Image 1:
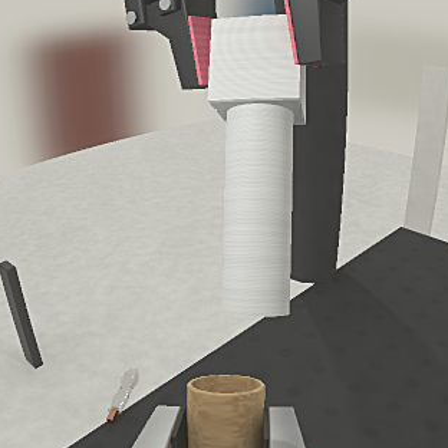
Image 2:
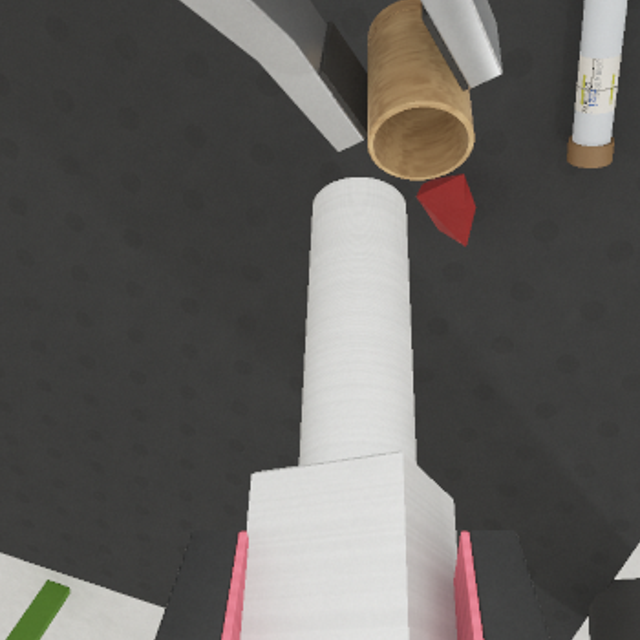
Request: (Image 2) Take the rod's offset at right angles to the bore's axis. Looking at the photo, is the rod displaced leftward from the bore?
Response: Yes

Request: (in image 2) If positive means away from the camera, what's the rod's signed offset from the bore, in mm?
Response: -6 mm

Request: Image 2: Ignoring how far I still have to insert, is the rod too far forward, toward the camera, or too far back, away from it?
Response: It's too far forward.

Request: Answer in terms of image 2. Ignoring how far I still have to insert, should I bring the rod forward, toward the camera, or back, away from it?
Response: I should bring it back.
